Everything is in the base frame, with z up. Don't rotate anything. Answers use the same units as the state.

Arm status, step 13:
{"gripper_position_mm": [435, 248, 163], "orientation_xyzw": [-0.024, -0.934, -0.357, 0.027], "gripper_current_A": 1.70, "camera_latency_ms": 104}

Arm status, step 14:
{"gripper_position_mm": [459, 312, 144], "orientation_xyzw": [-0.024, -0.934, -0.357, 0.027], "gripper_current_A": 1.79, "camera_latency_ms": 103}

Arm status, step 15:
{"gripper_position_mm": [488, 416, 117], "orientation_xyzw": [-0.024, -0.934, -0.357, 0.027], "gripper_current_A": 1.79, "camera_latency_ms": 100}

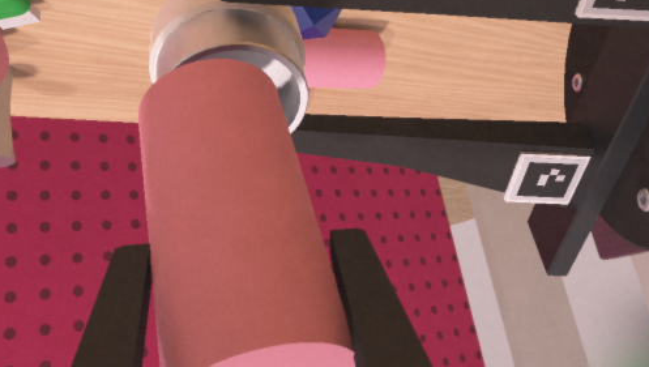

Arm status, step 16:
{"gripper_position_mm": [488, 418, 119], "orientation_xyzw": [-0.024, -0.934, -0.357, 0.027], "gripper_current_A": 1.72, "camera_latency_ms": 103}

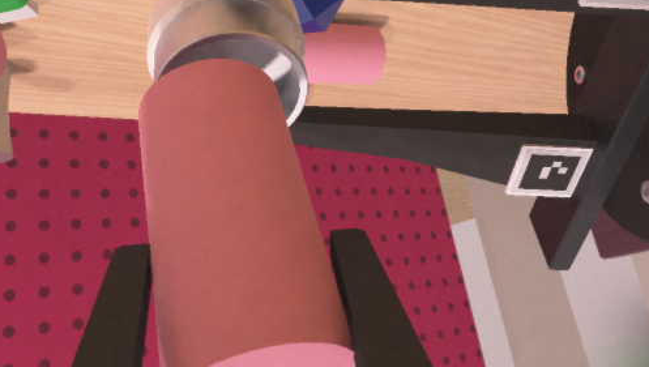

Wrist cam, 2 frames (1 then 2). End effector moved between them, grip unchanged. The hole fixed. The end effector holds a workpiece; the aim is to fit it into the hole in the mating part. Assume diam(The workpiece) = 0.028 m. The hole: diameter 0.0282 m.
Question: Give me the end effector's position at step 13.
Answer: [435, 248, 163]
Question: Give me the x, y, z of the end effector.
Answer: [488, 418, 119]
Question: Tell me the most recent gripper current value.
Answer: 1.72 A
